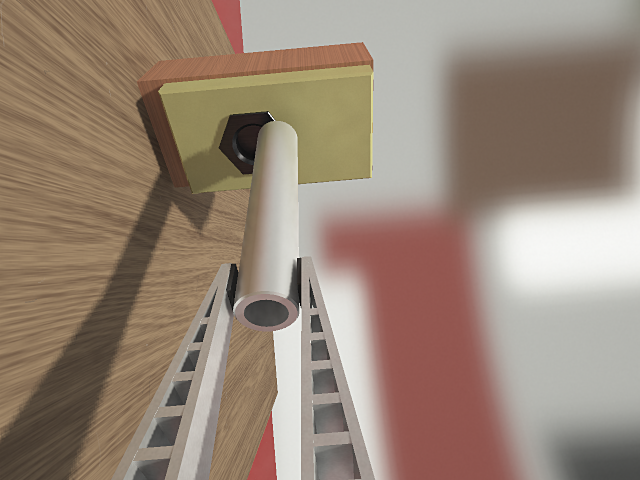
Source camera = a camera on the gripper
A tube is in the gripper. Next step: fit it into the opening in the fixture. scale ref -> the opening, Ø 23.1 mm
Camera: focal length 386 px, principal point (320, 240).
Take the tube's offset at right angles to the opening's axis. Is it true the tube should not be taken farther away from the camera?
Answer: No

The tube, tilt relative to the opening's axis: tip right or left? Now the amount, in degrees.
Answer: left, 1 degree

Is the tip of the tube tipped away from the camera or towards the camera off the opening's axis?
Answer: towards

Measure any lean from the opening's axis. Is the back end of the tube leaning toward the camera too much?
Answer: No
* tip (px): (277, 139)
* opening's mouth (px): (254, 145)
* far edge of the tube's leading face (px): (274, 156)
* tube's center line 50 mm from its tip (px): (274, 189)
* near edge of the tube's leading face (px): (280, 121)
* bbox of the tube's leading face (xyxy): [257, 120, 297, 156]
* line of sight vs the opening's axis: 26 degrees
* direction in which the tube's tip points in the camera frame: [-0.05, -0.68, 0.73]
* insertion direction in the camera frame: [-0.04, -0.62, 0.78]
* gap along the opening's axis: 8.0 mm
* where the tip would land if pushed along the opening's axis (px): (278, 133)
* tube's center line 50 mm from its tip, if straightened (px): (273, 183)
